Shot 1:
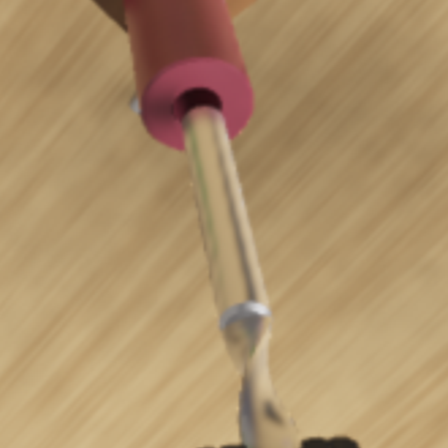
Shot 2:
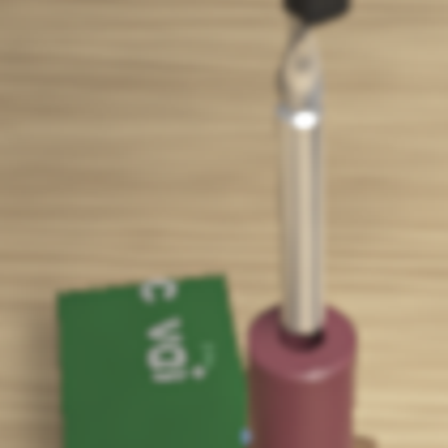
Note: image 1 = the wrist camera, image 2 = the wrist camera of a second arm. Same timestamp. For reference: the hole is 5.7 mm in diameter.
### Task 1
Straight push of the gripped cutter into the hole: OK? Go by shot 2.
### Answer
Yes. It's lined up and straight, so slide it straight in.
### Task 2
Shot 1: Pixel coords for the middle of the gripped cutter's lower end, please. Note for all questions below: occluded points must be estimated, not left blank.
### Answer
(202, 122)
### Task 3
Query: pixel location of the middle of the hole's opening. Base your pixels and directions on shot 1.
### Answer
(197, 107)
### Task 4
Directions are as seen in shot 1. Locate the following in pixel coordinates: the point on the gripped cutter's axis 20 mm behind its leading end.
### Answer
(229, 247)
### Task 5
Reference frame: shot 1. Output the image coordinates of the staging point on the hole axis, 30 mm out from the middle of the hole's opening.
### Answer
(240, 301)
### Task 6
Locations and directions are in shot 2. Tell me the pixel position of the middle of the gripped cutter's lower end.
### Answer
(302, 320)
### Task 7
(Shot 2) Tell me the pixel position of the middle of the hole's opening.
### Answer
(301, 335)
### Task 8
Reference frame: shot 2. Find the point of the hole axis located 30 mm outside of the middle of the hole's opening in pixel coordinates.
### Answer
(302, 125)
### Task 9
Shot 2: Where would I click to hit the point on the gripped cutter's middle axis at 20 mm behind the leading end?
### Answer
(300, 184)
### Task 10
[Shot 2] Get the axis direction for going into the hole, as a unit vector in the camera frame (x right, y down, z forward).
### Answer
[0.01, 0.72, 0.70]
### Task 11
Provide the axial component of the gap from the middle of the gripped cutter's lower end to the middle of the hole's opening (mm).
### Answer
3
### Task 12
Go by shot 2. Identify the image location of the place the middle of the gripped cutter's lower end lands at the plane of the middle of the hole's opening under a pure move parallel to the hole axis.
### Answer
(302, 336)
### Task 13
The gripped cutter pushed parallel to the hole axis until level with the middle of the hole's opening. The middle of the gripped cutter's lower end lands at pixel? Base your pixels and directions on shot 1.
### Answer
(199, 108)
